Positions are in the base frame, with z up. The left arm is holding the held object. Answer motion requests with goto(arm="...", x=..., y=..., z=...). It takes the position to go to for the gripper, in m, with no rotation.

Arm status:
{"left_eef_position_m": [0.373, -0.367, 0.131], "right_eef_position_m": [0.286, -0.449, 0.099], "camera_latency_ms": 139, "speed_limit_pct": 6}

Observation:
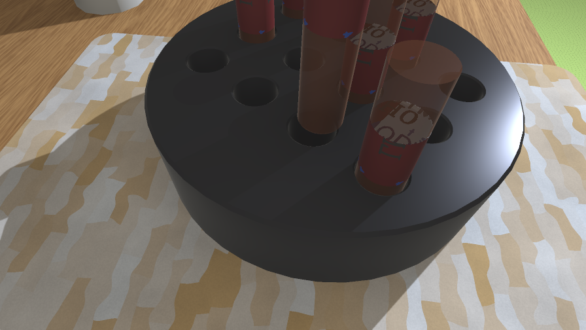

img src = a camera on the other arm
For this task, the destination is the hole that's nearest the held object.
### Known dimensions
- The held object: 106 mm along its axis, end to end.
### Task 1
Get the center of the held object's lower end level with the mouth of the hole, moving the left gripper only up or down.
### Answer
goto(arm="left", x=0.373, y=-0.367, z=0.129)
